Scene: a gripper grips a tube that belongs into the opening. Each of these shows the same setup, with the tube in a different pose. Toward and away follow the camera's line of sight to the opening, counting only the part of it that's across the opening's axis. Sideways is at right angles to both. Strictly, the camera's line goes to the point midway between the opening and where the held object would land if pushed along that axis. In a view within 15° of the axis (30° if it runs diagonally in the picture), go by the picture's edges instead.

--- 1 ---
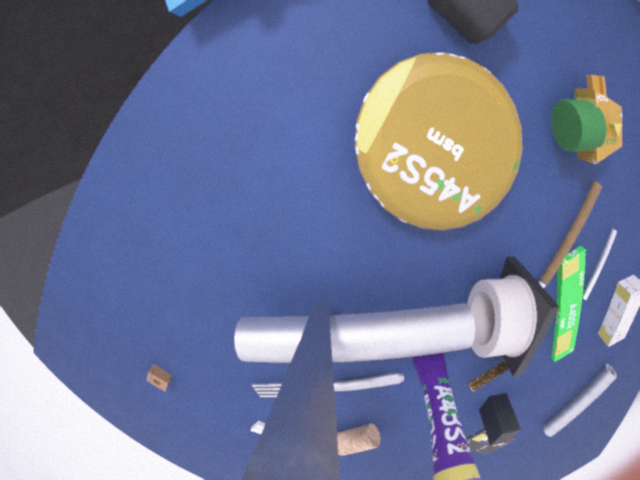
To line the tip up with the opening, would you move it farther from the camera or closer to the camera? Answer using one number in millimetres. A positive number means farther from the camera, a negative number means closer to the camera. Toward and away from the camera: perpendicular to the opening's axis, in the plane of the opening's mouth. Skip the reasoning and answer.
-2
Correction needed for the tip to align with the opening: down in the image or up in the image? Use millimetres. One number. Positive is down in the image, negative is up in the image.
-3
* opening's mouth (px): (481, 318)

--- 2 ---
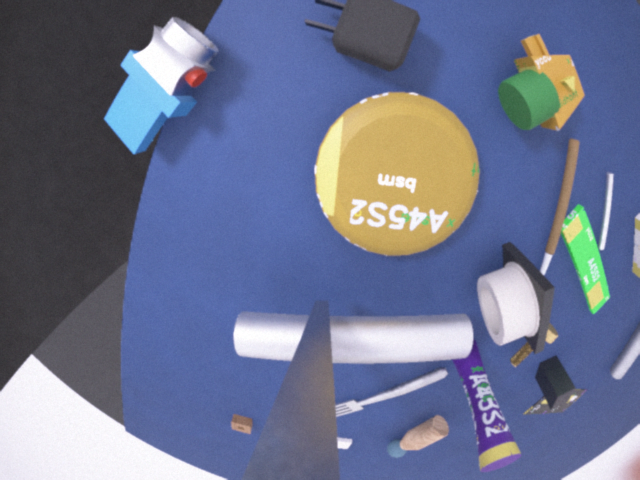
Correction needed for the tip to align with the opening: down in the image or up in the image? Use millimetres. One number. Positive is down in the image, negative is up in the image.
-8
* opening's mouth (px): (490, 311)

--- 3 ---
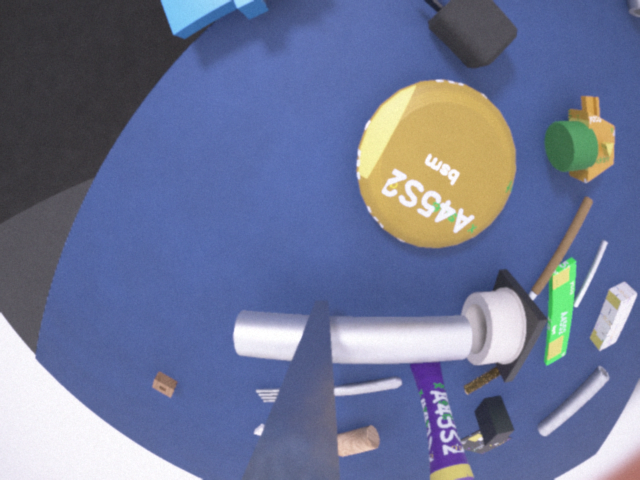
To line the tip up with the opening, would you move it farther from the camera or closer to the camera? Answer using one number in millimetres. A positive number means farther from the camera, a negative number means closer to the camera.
4
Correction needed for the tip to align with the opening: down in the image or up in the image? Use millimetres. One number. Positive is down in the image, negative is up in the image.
-4
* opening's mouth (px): (474, 329)

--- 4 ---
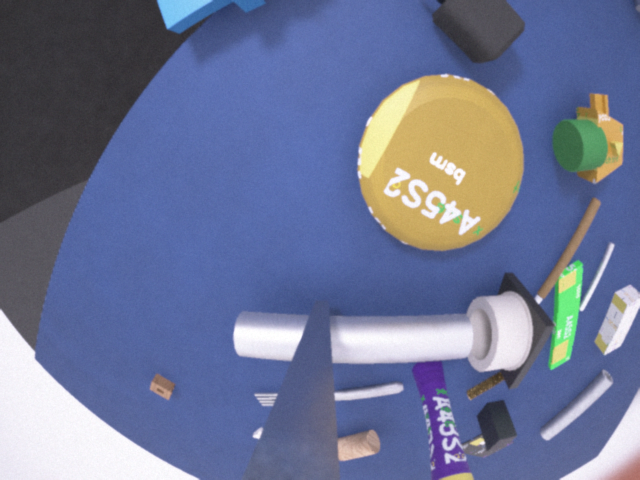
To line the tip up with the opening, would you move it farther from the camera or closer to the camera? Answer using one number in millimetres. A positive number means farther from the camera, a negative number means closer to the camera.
0
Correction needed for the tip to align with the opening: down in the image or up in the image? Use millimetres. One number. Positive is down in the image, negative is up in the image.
0
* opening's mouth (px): (479, 334)

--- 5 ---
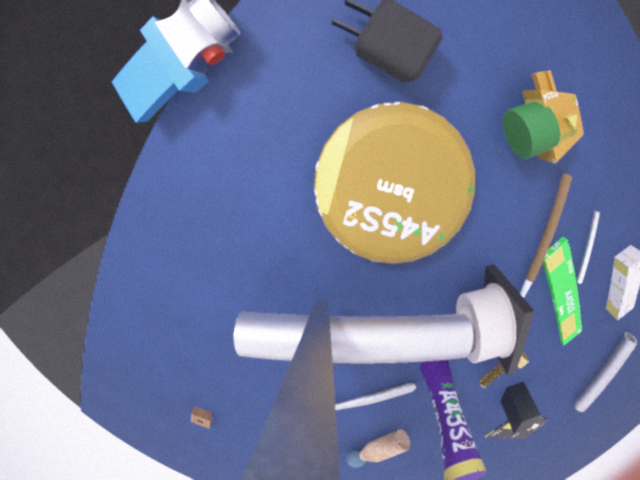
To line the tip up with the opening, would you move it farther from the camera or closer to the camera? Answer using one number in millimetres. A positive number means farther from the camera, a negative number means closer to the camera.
12
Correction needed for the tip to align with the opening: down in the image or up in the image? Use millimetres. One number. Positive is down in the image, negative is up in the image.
-3
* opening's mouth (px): (467, 328)

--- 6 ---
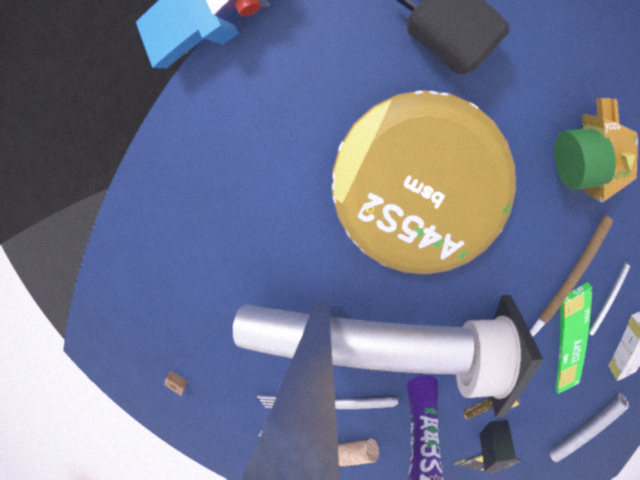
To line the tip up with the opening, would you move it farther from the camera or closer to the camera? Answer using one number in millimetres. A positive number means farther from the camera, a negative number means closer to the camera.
7
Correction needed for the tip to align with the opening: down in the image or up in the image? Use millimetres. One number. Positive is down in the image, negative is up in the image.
5
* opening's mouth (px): (466, 359)

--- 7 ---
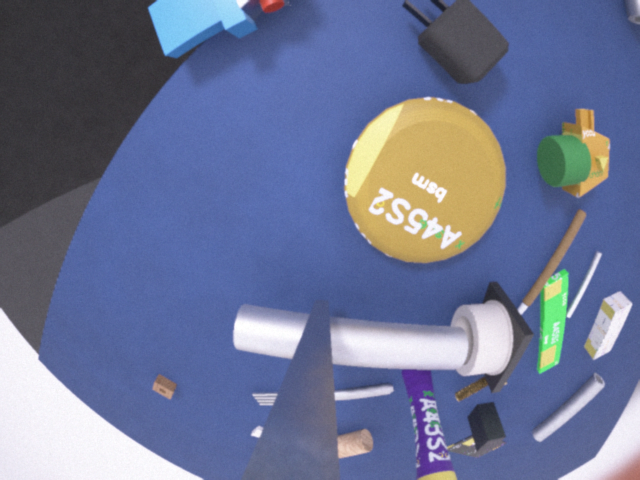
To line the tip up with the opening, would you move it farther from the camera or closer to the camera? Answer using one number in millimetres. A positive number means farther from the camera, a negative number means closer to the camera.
4
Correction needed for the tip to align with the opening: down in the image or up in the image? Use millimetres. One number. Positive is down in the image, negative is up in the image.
-4
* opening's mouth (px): (462, 340)

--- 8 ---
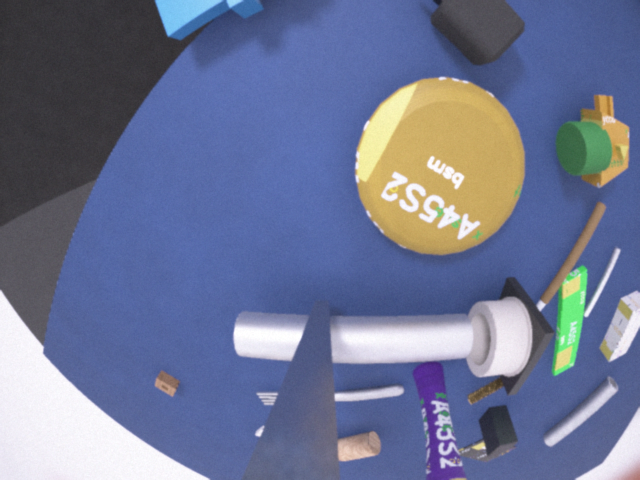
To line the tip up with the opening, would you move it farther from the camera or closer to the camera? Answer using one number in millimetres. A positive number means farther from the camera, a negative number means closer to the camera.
-1
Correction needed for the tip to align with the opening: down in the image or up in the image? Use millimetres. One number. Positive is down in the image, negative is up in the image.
3
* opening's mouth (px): (478, 339)
